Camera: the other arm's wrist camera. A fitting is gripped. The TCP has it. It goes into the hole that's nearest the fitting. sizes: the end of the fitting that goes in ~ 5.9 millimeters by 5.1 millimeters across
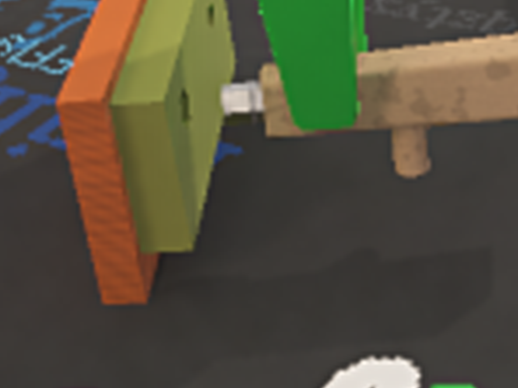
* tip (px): (224, 105)
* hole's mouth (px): (185, 109)
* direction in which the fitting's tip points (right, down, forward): [-0.99, 0.11, 0.08]
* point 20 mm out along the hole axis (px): (324, 98)
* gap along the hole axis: 5.4 mm
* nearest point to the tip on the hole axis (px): (222, 106)

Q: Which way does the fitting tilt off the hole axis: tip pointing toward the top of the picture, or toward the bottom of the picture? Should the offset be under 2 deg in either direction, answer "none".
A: none

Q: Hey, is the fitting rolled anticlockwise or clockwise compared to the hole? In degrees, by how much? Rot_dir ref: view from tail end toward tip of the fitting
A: Unclear from this view: probably between 19 deg clockwise and 21 deg anticlockwise. A closer look or another angle would help.

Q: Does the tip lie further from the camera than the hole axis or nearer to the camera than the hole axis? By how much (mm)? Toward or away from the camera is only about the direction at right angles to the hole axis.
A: Hard to tell from this view: somewhere between 2.0 mm nearer and 9.0 mm further. I'd look again from closer, or from another side.
